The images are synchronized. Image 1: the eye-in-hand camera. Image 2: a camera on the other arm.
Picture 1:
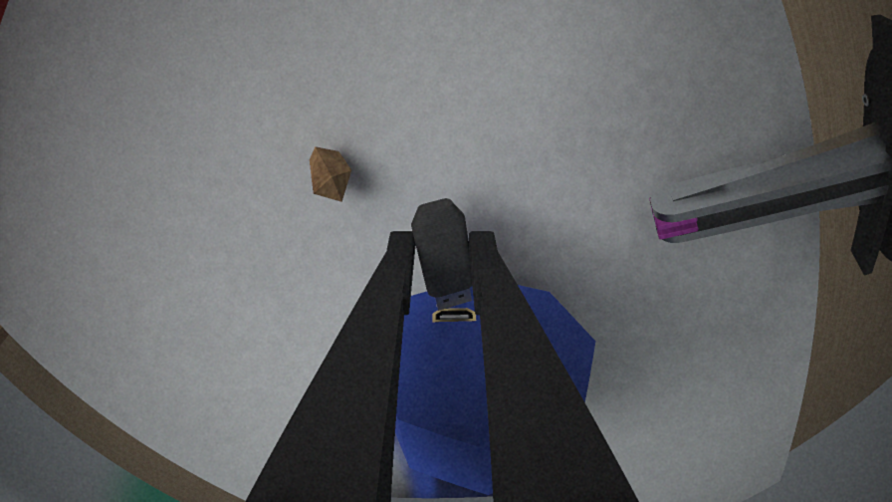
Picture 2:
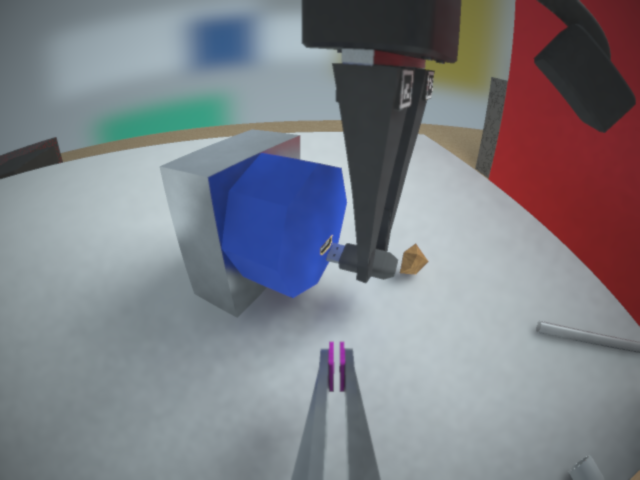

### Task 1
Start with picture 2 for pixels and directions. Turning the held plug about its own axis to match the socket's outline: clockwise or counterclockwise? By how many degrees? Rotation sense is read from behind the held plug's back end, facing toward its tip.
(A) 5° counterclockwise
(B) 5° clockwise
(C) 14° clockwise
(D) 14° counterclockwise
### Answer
C
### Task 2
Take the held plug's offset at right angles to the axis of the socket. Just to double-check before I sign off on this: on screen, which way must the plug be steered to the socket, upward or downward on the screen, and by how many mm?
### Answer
Upward, 3.2 mm
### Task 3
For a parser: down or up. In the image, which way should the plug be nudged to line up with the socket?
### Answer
up
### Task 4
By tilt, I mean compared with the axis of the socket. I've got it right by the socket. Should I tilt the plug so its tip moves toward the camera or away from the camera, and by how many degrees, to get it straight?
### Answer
Tip away from the camera, 6°
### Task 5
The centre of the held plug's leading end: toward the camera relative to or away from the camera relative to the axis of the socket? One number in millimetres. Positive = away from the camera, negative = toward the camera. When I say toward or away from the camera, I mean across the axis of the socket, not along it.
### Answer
+2.7
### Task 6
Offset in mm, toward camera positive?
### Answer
-2.7 mm
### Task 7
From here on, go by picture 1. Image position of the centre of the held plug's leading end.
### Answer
(453, 302)
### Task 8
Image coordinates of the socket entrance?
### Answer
(454, 314)
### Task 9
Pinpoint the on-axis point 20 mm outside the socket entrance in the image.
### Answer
(453, 275)
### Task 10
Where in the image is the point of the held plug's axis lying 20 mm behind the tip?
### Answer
(446, 263)
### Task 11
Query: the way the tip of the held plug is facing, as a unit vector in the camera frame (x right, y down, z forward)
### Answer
[0.16, 0.81, 0.56]
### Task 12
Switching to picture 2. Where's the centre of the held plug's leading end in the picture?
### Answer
(329, 252)
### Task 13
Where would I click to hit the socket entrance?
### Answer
(326, 246)
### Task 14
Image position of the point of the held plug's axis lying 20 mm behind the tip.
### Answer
(359, 259)
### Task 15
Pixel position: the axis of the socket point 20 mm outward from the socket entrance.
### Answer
(354, 255)
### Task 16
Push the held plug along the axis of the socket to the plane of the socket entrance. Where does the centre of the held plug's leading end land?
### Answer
(326, 251)
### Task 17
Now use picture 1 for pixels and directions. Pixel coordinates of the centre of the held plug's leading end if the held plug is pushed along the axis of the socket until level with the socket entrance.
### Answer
(453, 307)
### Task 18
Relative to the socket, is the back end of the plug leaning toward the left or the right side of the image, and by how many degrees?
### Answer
Toward the left side, 7 degrees
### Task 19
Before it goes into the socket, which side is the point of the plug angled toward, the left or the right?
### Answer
It's angled toward the right.
